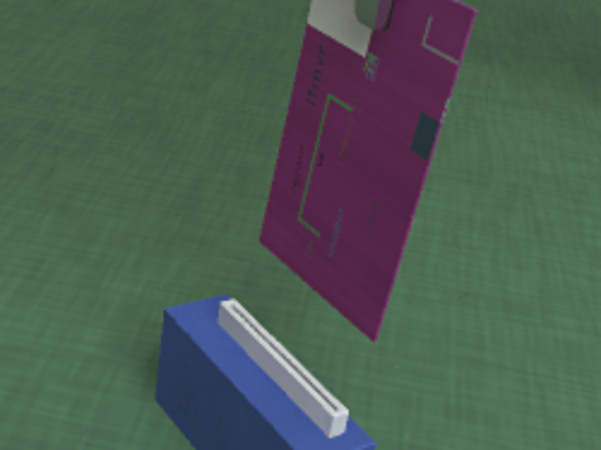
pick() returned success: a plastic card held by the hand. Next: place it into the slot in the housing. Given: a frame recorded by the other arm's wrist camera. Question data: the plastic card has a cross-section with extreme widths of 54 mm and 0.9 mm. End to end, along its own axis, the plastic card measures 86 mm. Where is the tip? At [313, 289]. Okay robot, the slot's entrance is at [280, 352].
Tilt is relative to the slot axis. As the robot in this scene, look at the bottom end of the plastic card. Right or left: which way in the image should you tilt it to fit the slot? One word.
right

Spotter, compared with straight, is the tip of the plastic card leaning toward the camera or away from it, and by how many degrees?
Toward the camera, 2.8°

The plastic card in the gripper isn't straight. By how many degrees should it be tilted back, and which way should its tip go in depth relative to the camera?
2.8°, tip away from the camera

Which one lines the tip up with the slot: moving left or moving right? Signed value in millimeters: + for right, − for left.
-5.6

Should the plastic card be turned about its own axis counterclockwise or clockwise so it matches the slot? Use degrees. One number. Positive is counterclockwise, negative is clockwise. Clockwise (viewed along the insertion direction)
0.0

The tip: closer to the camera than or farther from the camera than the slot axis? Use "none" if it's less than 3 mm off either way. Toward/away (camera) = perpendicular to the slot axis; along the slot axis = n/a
none
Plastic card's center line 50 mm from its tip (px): [358, 117]
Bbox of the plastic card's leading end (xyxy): [261, 243, 372, 340]

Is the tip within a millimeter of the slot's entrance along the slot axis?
No
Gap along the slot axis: 22.2 mm
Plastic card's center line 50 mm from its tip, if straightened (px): [347, 118]
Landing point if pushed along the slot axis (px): [300, 354]
